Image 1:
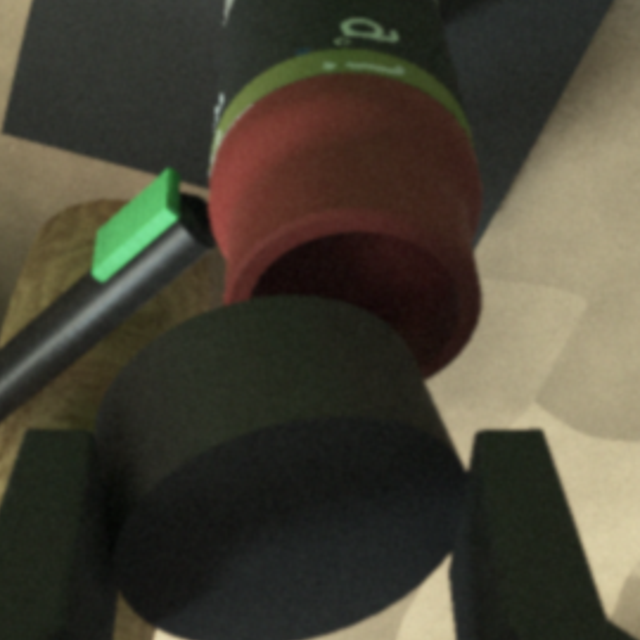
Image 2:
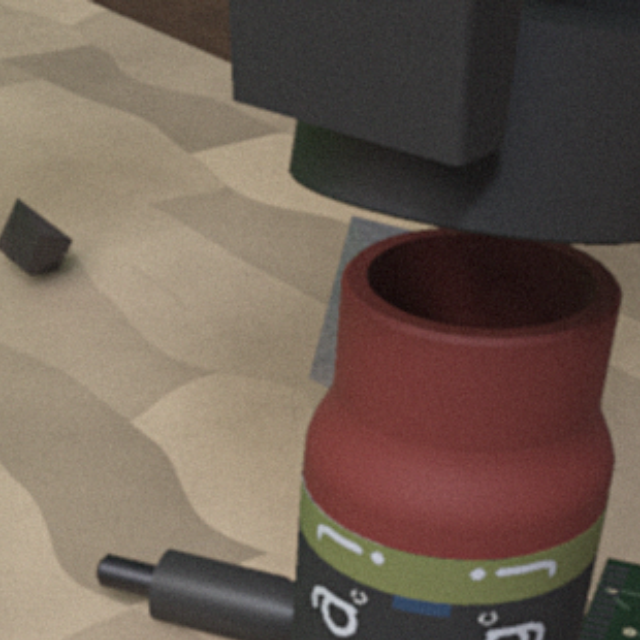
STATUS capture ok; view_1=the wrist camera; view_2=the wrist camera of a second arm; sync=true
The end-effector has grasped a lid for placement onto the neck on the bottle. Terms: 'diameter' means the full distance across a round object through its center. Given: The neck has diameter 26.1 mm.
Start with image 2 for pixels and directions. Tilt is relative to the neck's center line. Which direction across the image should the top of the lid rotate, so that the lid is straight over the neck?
Left
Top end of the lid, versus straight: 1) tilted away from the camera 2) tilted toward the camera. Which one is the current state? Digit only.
1
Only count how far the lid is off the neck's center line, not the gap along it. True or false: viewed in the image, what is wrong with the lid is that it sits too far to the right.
False
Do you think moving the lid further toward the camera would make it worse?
Yes
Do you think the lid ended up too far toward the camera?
Yes
